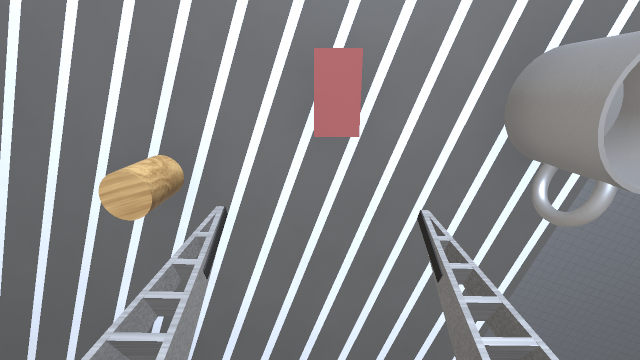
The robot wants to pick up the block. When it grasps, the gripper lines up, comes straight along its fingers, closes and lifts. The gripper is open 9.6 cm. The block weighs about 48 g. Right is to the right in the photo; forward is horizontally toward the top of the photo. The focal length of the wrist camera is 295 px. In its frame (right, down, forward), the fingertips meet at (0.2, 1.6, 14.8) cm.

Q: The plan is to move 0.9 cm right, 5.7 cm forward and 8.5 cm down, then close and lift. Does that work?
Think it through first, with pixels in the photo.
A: Open fingertips: (267, 91) and (400, 94)
Their height above the table: 1.2 cm
Way in: clear.
The fingers overlap it by 2.2 cm from their tips.
Width at the pads: 3.0 cm
Once gripped, the pads press on it head-on.
Weight: about 48 g
Center of mass: (336, 94)
The pads can hold that.
Answer: Yes.

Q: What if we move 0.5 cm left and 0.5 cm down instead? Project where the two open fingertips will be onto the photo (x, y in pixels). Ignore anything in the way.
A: (219, 206) and (404, 210)

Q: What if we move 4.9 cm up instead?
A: (183, 267) and (465, 271)

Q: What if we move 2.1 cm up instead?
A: (212, 229) and (434, 233)

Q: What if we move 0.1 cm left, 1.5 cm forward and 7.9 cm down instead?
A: (254, 149) and (383, 152)

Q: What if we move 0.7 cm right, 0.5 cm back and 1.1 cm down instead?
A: (247, 211) and (424, 214)

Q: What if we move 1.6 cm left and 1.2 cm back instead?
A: (198, 231) and (385, 235)

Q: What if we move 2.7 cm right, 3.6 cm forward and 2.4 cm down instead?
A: (284, 131) and (460, 135)
